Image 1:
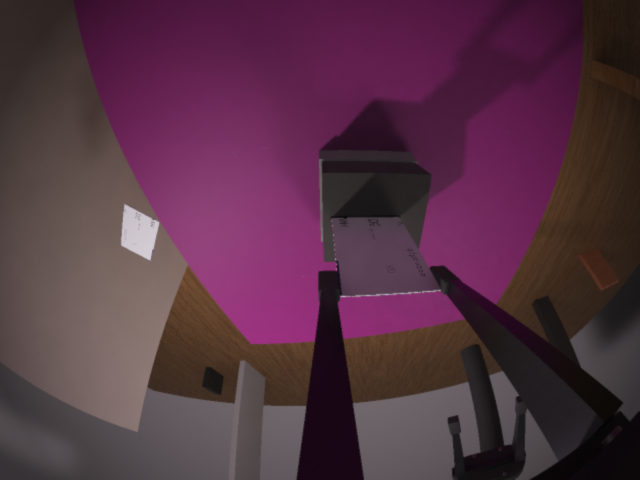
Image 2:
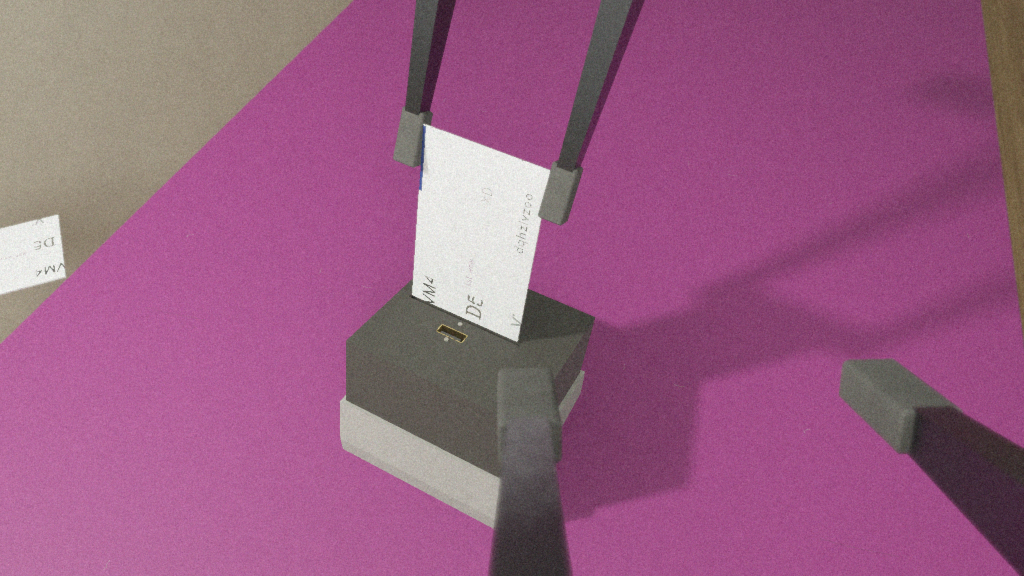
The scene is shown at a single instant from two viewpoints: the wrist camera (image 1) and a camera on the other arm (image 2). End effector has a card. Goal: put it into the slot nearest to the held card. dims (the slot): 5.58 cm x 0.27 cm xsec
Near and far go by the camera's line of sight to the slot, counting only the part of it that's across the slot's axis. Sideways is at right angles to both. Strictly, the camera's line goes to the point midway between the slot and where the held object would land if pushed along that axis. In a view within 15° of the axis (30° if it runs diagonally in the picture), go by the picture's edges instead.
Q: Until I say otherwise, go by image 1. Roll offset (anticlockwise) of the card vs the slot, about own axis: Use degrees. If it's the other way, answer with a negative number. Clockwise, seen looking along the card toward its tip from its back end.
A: 0
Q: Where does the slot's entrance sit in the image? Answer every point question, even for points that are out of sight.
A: (366, 217)
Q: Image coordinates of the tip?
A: (366, 217)
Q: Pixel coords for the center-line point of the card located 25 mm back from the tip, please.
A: (371, 233)
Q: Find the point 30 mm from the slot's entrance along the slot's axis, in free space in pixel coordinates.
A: (374, 237)
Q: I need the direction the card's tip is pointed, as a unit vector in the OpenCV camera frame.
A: [-0.02, -0.53, 0.85]
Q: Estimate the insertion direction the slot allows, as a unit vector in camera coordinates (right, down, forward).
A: [-0.02, -0.53, 0.85]
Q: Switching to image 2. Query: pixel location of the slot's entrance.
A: (465, 318)
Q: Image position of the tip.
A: (463, 317)
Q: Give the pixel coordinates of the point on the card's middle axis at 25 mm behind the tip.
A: (469, 273)
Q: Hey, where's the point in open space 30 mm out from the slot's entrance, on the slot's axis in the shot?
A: (472, 265)
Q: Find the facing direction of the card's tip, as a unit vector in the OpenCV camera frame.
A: [-0.13, 0.77, 0.62]
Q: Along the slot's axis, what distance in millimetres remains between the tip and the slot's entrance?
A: 0.2 mm
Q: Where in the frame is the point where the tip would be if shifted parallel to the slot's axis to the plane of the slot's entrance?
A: (463, 317)
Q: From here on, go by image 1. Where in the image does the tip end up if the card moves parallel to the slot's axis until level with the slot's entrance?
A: (366, 217)
